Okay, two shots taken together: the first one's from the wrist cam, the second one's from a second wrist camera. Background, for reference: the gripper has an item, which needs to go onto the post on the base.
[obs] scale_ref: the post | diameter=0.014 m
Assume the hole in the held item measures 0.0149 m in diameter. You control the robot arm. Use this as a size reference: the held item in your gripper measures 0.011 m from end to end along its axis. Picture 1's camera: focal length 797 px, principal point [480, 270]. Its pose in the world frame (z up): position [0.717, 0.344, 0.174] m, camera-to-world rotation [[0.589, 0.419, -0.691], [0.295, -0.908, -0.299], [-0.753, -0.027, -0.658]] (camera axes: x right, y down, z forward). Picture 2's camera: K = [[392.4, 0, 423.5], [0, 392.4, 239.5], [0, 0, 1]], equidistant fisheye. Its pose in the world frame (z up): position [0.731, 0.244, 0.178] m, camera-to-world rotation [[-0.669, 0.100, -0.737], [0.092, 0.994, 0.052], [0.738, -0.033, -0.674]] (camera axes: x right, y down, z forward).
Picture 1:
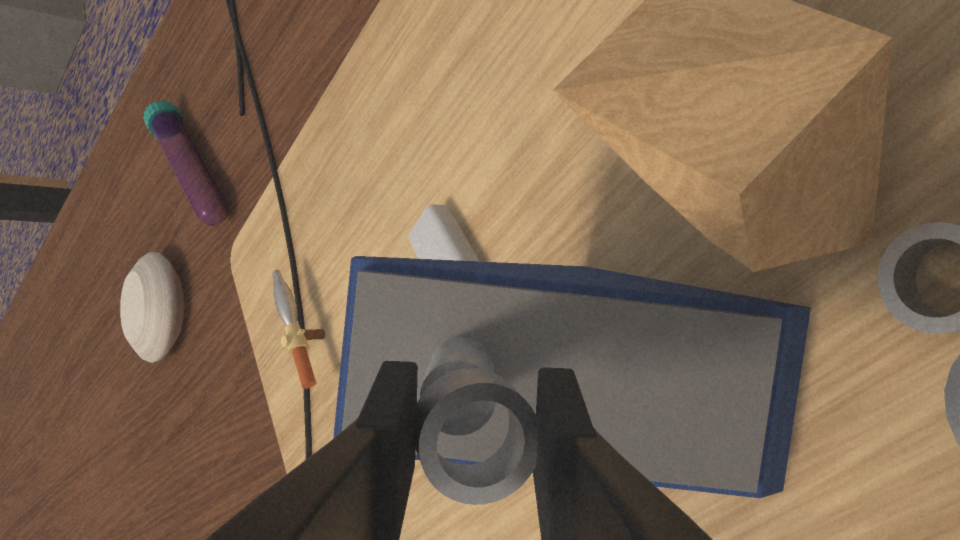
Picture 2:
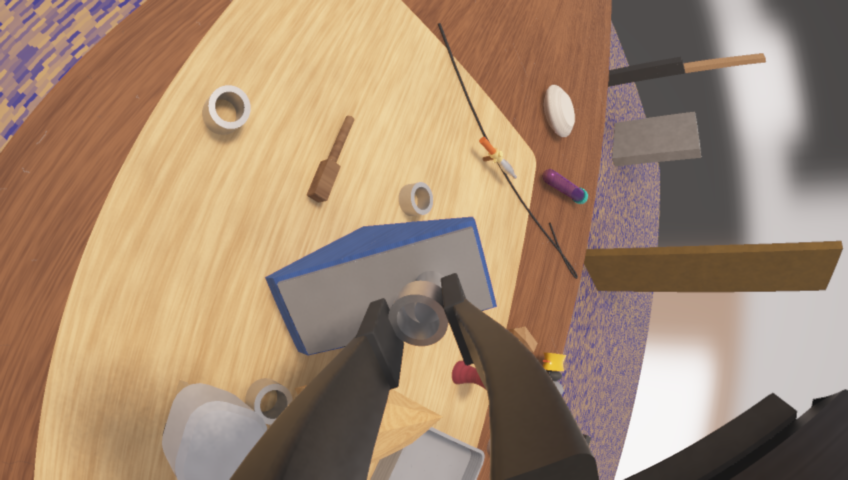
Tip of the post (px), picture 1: [457, 398]
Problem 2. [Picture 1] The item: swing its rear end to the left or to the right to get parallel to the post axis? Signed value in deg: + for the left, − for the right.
12
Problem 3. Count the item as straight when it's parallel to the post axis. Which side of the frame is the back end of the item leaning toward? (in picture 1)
Right
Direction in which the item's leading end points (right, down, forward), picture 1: [-0.20, -0.10, 0.98]
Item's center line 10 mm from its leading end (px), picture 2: [418, 319]
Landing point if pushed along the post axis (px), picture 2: [423, 303]
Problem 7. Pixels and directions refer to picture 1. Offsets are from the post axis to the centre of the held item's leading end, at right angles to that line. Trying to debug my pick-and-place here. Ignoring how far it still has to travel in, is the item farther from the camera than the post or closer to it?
Farther
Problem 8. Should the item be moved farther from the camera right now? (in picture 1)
No
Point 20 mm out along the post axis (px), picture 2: [435, 337]
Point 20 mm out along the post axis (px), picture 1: [453, 429]
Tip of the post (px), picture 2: [432, 311]
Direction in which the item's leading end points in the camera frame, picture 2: [0.17, -0.32, 0.93]
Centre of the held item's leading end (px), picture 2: [423, 306]
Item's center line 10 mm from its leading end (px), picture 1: [479, 441]
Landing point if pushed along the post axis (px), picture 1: [469, 421]
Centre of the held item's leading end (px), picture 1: [468, 424]
